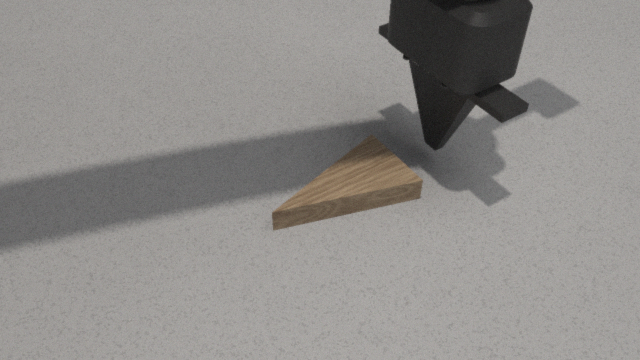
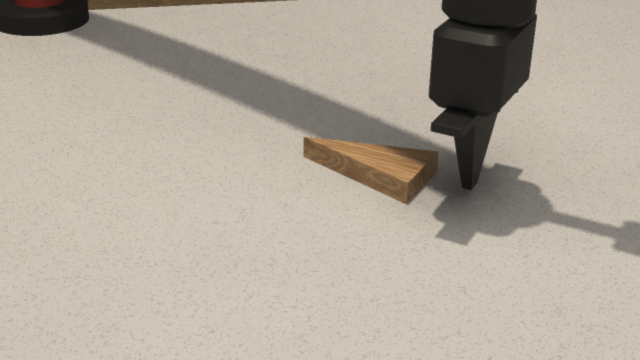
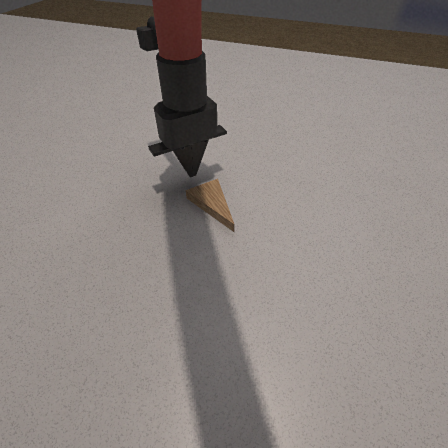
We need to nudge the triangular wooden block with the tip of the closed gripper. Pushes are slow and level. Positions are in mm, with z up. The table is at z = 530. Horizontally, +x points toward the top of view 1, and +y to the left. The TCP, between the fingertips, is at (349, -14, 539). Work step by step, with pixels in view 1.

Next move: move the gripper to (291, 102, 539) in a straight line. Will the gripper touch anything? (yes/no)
Path of the gripper's tip: (433, 145) to (249, 209)
Height above the table: 9 mm to 9 mm
After 28 mm, a finger hits the triangular wooden block at (385, 146).
Answer: yes
